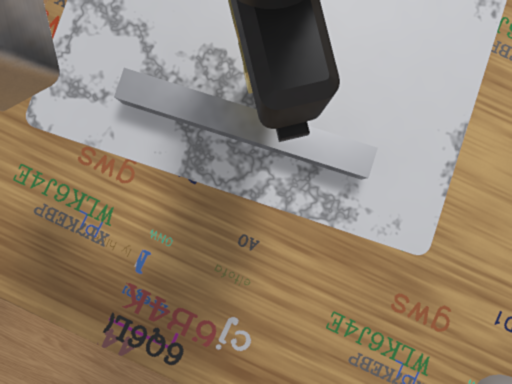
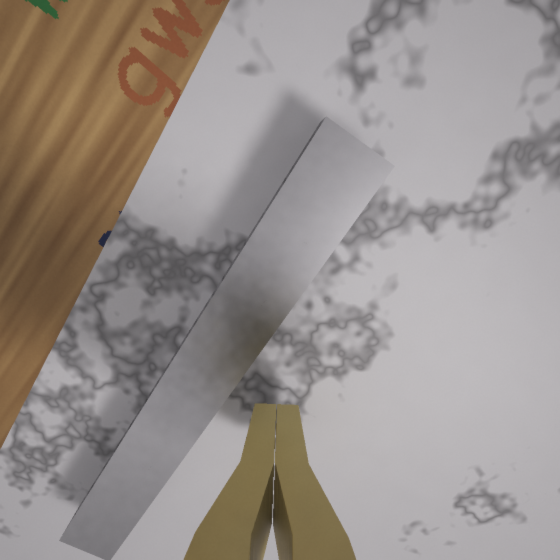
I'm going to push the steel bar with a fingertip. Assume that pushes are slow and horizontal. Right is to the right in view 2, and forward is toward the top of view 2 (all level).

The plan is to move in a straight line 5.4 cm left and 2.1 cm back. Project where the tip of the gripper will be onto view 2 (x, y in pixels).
(127, 477)

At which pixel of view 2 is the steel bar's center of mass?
(197, 379)

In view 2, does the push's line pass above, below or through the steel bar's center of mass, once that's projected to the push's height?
Below it

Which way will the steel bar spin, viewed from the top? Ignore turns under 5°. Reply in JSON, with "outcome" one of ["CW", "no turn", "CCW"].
{"outcome": "CW"}

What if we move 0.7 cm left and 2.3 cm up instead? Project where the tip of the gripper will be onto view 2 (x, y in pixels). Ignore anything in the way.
(246, 492)

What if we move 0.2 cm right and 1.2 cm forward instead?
(281, 402)

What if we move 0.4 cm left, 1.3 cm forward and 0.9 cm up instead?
(261, 418)

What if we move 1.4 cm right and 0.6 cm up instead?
(318, 446)

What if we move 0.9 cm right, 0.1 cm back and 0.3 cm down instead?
(301, 427)

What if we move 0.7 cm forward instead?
(275, 415)

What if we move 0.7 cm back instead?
(275, 448)
